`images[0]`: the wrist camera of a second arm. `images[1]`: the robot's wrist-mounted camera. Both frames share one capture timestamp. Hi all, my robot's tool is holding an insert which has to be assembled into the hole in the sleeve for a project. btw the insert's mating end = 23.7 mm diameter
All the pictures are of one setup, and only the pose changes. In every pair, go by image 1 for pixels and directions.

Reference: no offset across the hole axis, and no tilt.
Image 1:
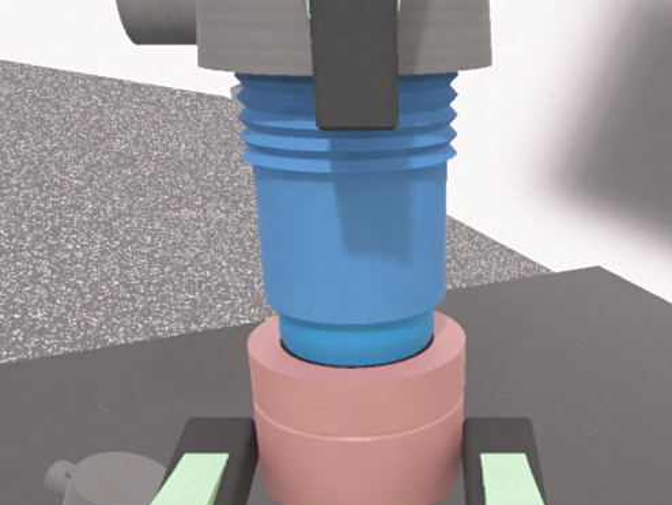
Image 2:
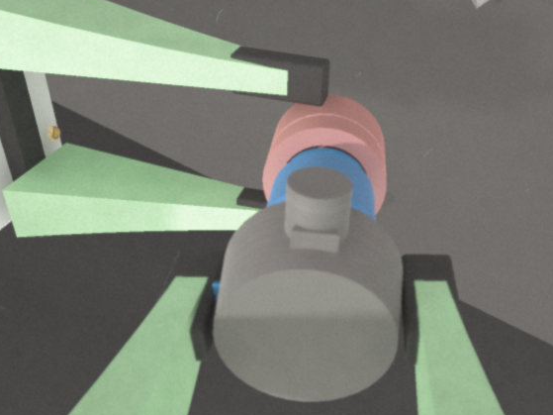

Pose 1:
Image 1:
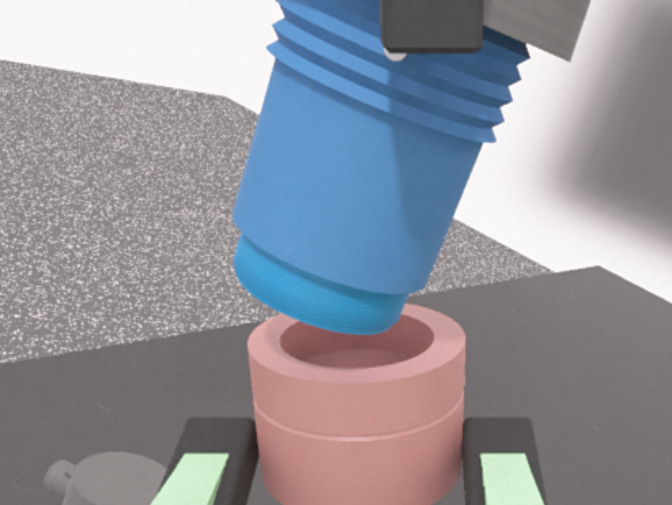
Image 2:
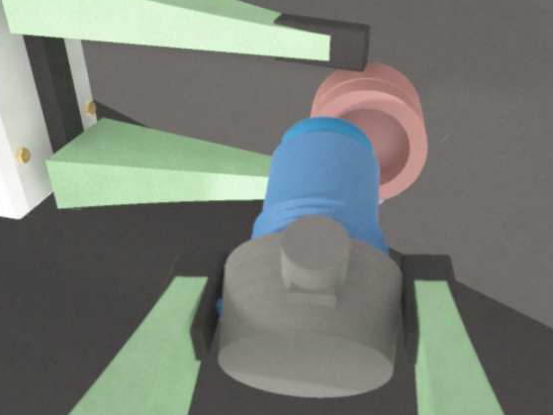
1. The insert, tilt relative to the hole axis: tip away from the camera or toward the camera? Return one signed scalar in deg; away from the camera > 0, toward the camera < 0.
3
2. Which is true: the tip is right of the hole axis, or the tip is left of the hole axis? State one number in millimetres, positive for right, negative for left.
-6

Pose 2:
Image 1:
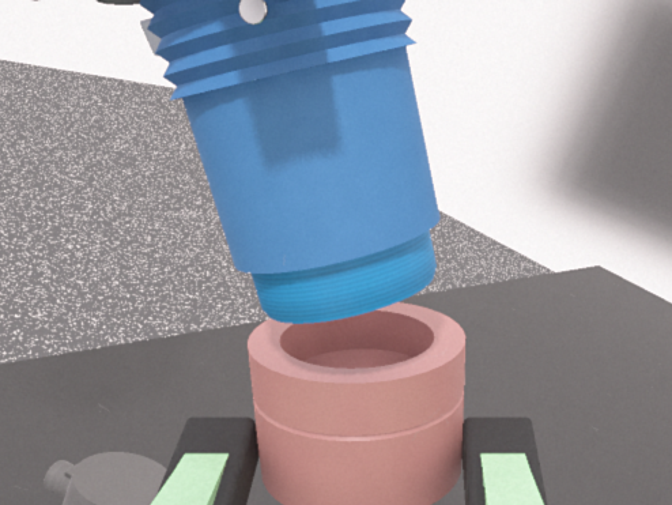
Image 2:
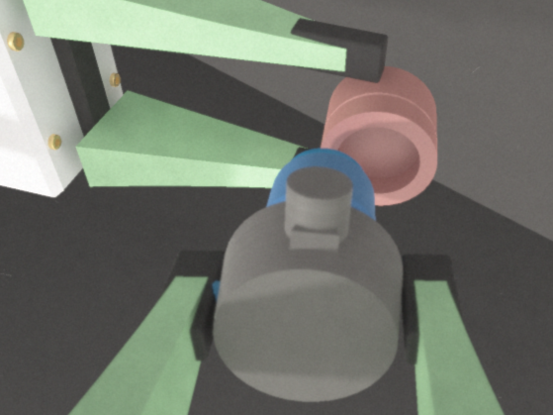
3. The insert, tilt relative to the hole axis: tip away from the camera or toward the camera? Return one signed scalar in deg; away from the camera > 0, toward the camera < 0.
-4
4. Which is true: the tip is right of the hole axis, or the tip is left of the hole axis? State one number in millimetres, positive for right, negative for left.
-1

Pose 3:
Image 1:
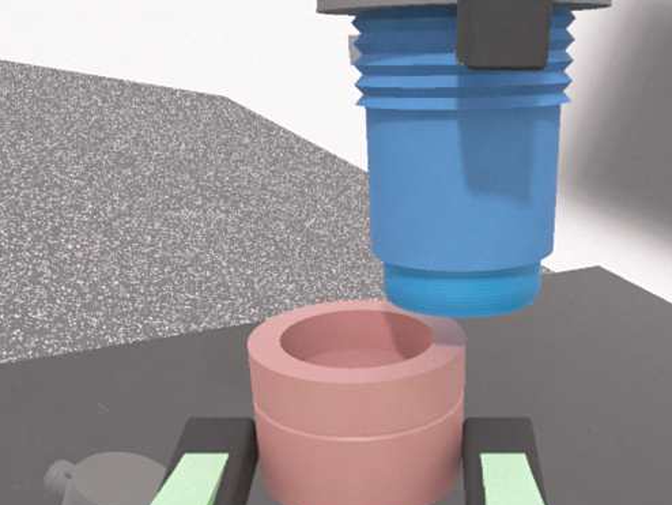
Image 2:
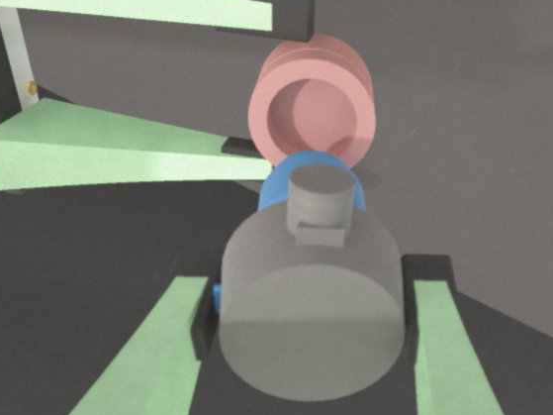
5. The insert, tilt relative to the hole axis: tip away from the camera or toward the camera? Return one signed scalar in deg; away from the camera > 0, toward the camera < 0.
-3
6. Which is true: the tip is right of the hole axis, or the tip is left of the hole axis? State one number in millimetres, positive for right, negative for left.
16

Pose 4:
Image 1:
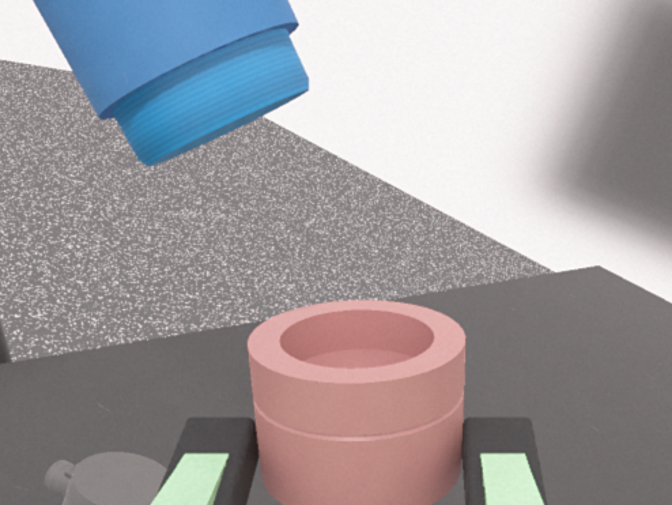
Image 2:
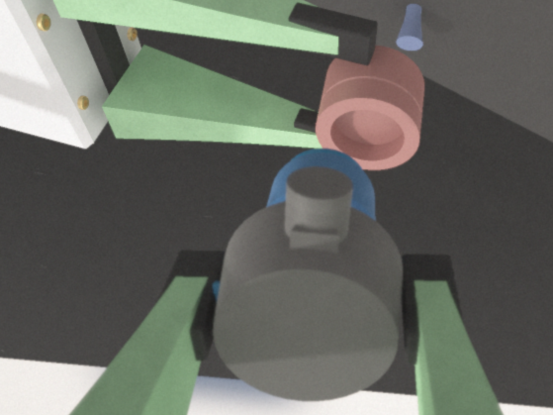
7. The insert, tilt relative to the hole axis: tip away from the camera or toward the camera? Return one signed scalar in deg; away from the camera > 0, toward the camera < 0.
-9
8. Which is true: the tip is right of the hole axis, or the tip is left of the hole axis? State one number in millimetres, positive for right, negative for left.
-16

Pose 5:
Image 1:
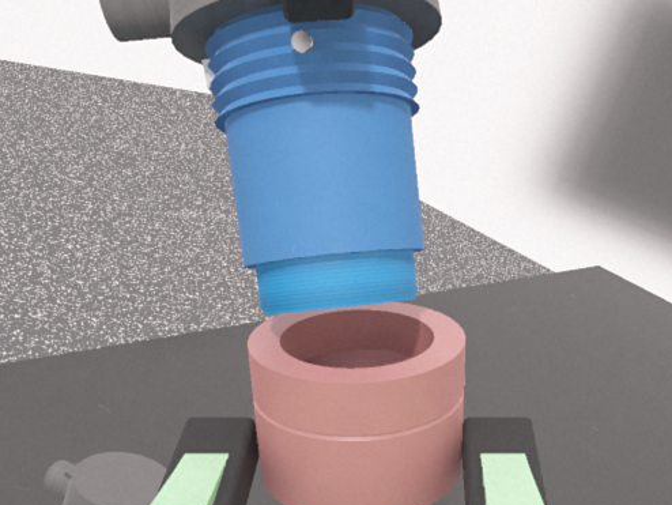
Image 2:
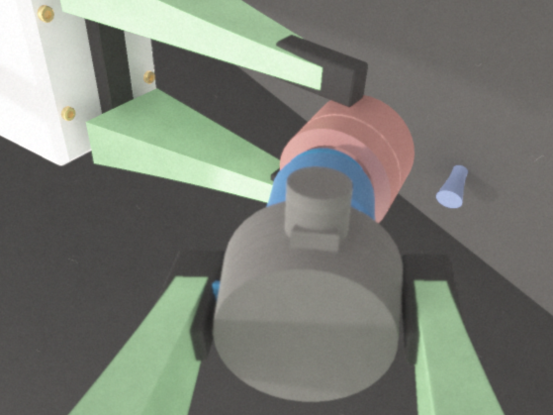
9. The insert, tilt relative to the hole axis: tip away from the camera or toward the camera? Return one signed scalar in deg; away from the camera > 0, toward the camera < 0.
-20
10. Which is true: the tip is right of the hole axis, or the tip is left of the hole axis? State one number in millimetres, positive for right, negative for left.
-2
